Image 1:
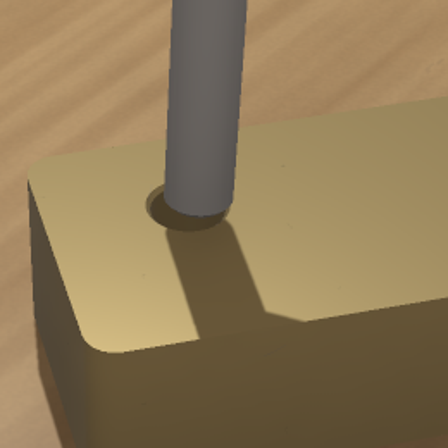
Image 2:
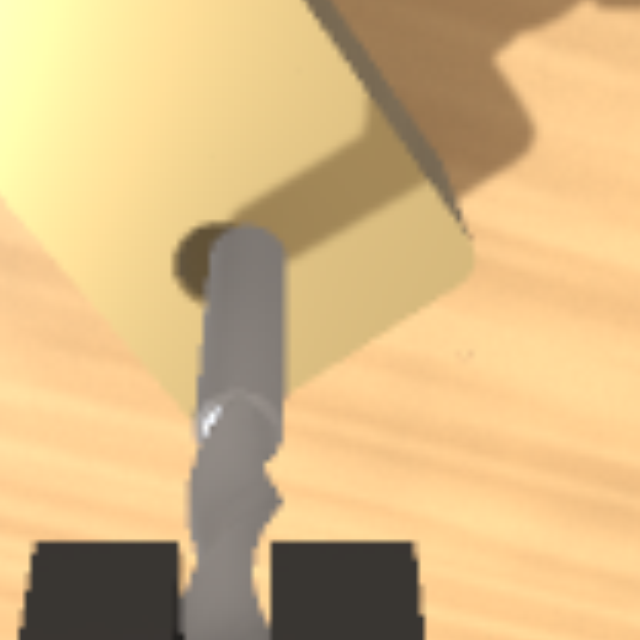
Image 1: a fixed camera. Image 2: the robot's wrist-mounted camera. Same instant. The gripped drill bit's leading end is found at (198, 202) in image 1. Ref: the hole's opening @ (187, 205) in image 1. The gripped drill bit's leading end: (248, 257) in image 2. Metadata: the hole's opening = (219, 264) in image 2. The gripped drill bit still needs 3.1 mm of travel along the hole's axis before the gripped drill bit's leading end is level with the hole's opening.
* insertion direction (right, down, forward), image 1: [0.03, 0.74, 0.67]
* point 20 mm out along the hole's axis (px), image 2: (228, 355)
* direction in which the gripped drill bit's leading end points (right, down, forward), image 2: [0.01, -0.56, 0.83]
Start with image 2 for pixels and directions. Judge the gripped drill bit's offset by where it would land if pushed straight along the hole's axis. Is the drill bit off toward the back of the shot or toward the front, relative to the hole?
Toward the front
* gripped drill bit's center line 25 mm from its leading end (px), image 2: (241, 376)
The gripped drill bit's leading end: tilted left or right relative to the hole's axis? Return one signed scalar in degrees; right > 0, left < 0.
5
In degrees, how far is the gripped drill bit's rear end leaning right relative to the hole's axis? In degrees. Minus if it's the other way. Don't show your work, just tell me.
-5
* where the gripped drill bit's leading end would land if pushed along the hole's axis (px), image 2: (246, 245)
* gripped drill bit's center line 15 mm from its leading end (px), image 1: (204, 86)
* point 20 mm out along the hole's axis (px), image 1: (192, 59)
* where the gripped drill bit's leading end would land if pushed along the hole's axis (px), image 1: (197, 223)
